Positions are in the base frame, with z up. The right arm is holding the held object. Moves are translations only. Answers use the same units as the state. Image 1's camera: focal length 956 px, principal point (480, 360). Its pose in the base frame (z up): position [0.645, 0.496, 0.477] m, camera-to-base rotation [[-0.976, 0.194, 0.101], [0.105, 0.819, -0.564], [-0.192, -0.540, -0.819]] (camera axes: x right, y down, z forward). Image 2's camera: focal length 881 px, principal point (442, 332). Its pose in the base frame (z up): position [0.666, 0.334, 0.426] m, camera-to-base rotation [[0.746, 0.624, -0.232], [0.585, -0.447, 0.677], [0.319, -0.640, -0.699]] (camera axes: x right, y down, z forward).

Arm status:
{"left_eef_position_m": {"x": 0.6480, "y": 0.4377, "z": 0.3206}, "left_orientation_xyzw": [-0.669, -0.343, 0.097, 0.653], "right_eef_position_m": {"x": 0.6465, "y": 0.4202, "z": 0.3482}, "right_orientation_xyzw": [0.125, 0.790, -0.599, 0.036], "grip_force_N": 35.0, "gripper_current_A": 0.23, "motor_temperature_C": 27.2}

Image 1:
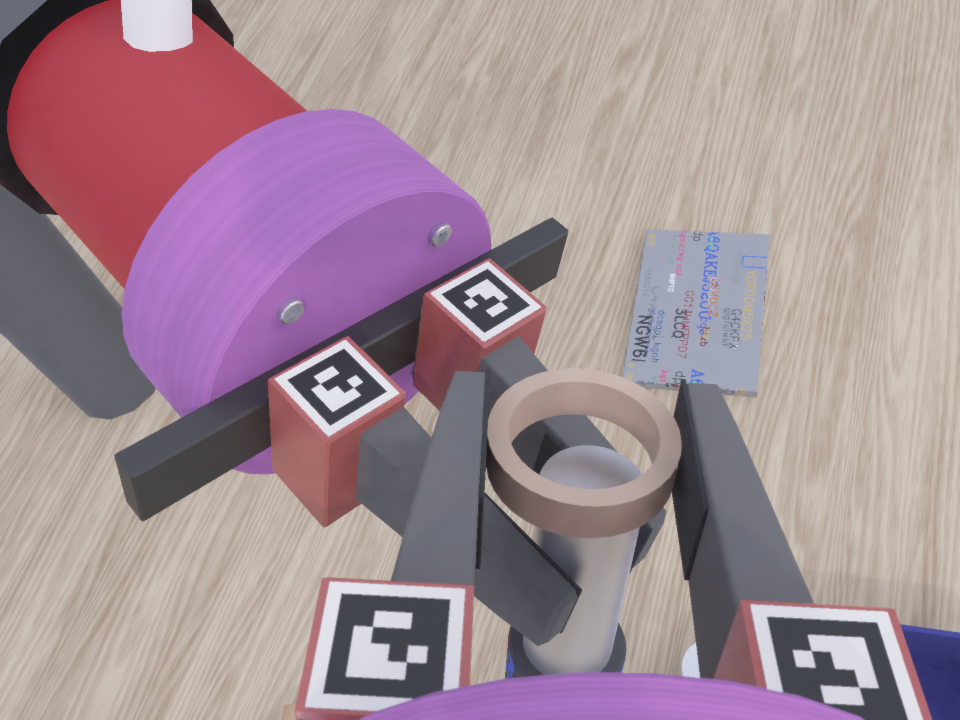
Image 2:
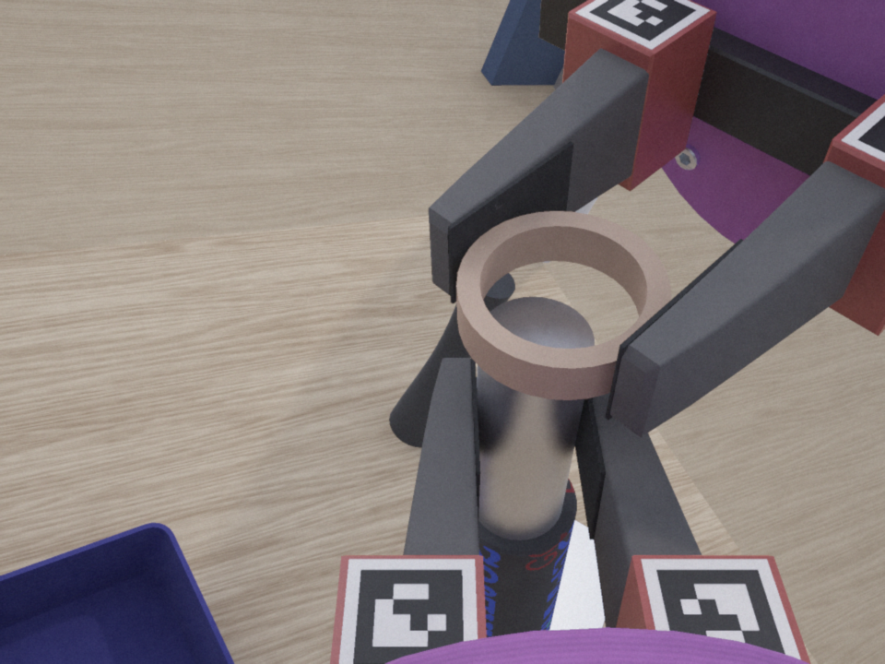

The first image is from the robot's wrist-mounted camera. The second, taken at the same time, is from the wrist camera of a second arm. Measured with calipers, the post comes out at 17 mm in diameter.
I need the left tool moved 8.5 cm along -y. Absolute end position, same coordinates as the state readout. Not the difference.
{"x": 0.6480, "y": 0.3527, "z": 0.3206}
